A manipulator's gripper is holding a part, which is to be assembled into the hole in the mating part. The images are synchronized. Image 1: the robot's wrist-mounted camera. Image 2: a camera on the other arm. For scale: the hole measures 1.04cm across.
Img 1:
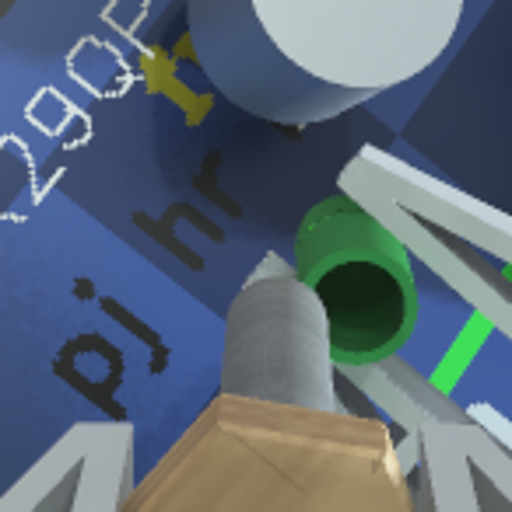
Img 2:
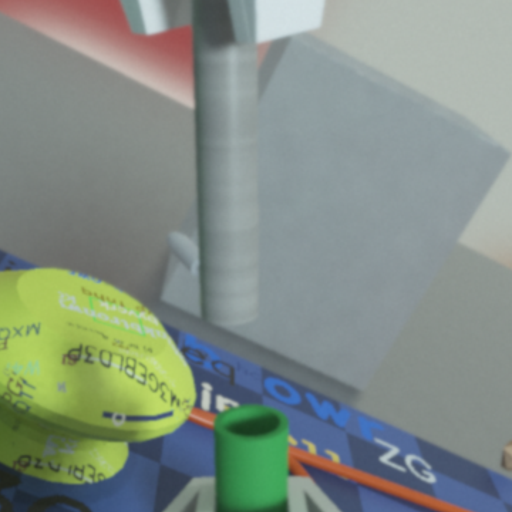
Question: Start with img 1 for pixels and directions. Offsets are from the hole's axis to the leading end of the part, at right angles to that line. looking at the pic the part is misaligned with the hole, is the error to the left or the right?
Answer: to the left
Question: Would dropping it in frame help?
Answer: Yes
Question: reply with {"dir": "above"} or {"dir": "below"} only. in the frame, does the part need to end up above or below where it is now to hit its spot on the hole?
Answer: {"dir": "below"}
